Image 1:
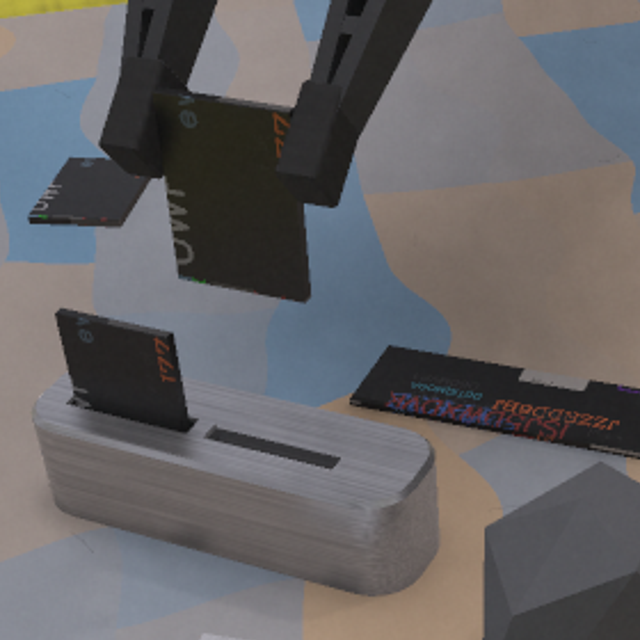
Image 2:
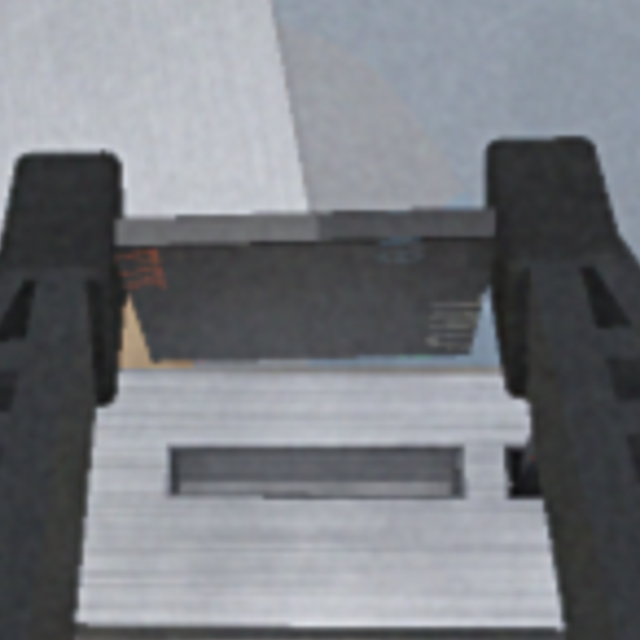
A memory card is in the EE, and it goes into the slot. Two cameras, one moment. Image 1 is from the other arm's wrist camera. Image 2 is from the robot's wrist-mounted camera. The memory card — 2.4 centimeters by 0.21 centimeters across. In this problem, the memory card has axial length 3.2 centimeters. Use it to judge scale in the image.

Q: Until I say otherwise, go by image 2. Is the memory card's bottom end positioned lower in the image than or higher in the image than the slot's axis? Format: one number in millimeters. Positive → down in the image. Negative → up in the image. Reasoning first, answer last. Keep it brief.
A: Bottom at x=309, y=346, slot at x=314, y=471
Gap along the axis ≈ 33.3 mm
Pushed straight in, it lands at x=313, y=449
Its miss has a component of 21.9 px up in the image
Scale that way ≈ 11.04 px/mm
Offset = 21.9 / 11.04 = 2.0 mm
Answer: -2.0
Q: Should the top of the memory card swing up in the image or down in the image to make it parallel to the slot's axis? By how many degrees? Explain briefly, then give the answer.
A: Bottom at x=309, y=346
30 mm back along its center line: x=304, y=236
If it were straight, that would be at x=303, y=213
The difference has a component of 22.3 px down in the image
At about 14.97 px/mm, that's 22.3 / 14.97 = 1.5 mm
Its top leans asin(1.5 / 30) = 3° that way, so its bottom points up in the image
Answer: 3 deg up
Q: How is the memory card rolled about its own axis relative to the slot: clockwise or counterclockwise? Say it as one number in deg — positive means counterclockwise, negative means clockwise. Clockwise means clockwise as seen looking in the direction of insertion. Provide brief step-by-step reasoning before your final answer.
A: Across its bottom, its midline runs from x=151, y=349 to x=468, y=342
Matched to the slot, that would run from x=151, y=346 to x=469, y=345
So it's rolled about 1° counterclockwise
Answer: 1
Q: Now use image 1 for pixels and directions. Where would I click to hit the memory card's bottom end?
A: x=244, y=288
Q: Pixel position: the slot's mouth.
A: x=272, y=446
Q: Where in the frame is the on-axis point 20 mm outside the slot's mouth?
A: x=259, y=351
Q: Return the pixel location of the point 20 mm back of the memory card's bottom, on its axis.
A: x=231, y=173
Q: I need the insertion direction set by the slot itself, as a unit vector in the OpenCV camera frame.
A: [0.05, 0.73, 0.69]
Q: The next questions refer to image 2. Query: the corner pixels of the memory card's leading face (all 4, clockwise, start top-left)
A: x=151, y=336, x=468, y=329, x=469, y=356, x=151, y=363
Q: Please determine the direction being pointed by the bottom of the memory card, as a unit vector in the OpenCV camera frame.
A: [0.09, 0.35, 0.93]
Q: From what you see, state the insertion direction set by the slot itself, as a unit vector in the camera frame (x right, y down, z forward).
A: [0.09, 0.40, 0.91]
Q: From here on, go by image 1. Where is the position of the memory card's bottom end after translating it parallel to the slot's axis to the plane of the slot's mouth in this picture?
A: x=267, y=452
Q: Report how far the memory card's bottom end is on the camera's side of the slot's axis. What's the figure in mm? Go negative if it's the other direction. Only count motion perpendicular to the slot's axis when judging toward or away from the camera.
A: 1.7
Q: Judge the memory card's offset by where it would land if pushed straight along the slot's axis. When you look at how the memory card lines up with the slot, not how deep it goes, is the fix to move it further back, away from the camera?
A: Yes
